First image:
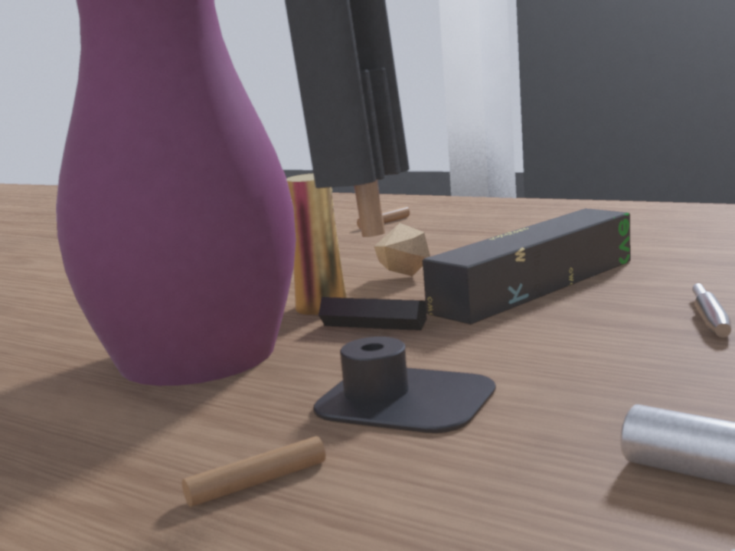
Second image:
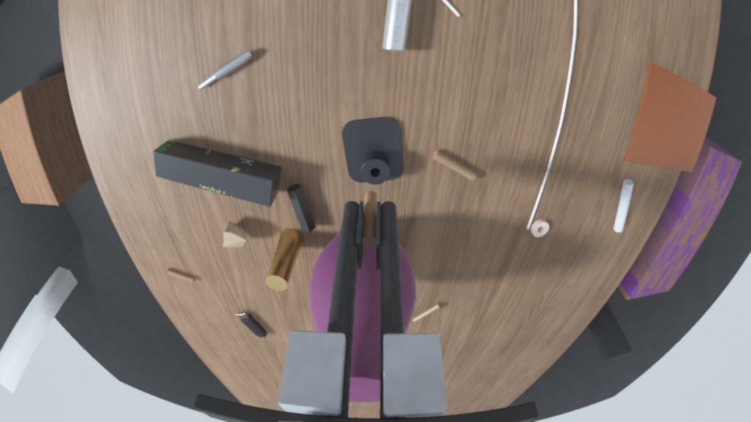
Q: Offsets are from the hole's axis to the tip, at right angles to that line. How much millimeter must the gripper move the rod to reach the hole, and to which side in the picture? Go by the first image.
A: 3 mm to the left

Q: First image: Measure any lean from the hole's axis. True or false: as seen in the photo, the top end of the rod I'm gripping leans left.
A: True
